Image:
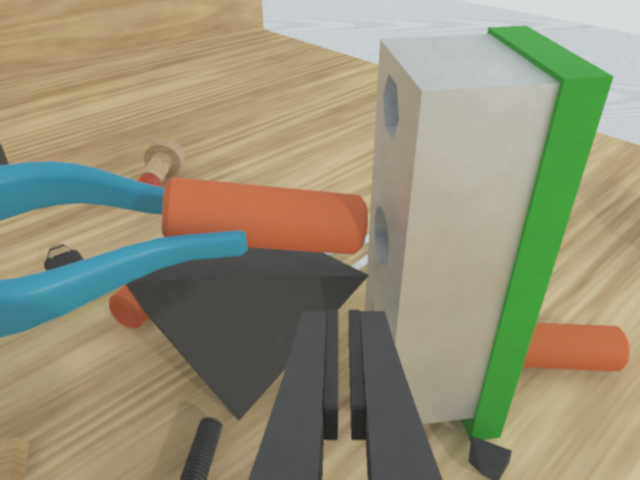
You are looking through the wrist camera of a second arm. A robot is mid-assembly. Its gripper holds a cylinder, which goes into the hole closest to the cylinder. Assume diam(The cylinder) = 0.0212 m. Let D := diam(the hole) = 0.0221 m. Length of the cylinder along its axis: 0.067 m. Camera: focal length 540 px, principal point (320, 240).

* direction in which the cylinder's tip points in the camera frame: [0.98, 0.07, 0.20]
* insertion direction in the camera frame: [0.99, -0.08, 0.11]

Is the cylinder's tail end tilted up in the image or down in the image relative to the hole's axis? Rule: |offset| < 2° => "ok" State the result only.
up

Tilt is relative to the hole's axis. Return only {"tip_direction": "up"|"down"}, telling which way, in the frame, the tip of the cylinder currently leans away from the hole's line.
{"tip_direction": "down"}
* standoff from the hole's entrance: 8 mm
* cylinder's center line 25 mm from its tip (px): (290, 219)
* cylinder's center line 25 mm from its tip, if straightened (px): (290, 230)

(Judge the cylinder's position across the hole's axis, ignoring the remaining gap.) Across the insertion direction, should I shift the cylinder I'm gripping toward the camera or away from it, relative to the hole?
I should shift it away from the camera.

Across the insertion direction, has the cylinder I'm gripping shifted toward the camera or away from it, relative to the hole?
It has shifted toward the camera.
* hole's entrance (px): (381, 236)

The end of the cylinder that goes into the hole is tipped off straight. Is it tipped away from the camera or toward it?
away

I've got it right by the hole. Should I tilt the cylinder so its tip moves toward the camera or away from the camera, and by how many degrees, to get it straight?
Tip toward the camera, 6°

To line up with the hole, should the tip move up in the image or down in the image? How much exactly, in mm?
5 mm down
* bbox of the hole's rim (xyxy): [374, 206, 388, 267]
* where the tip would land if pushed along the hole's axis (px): (382, 223)
